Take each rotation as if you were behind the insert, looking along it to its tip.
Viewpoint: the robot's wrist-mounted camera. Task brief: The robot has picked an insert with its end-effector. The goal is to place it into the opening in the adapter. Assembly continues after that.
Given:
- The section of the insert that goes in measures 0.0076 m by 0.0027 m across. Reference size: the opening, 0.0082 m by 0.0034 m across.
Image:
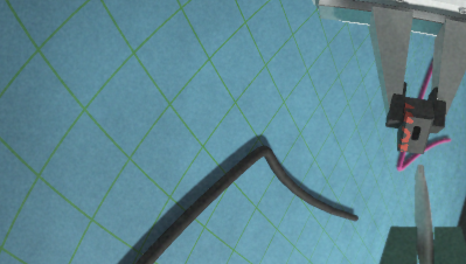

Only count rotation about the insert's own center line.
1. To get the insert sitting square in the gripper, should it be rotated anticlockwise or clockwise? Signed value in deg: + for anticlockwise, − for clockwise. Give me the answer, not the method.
13
